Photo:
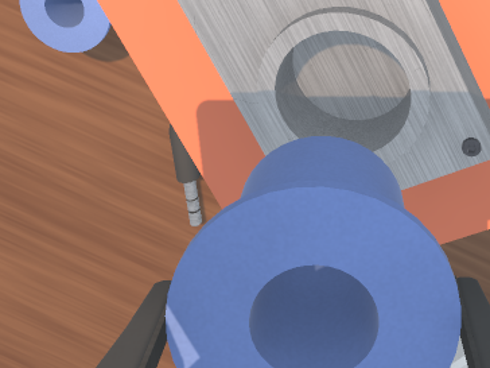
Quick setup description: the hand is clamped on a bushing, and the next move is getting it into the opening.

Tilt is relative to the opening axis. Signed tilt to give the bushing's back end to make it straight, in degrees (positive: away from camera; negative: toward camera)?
+8°

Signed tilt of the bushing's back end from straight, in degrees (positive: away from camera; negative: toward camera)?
-8°

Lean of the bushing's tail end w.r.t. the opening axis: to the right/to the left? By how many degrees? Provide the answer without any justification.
Right, 6°

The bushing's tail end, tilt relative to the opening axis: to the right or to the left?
Right

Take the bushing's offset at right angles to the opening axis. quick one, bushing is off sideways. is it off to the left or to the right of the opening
to the right

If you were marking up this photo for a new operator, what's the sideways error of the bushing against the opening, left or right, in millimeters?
Right, 4 mm

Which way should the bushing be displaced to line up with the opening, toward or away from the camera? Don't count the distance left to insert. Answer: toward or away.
toward

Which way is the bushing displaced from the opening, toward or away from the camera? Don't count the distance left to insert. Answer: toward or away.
away
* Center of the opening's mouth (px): [342, 95]
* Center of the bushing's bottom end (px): [321, 213]
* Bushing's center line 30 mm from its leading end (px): [314, 317]
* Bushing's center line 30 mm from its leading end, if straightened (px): [286, 334]
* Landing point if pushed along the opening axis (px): [347, 125]
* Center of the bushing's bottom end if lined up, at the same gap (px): [313, 176]
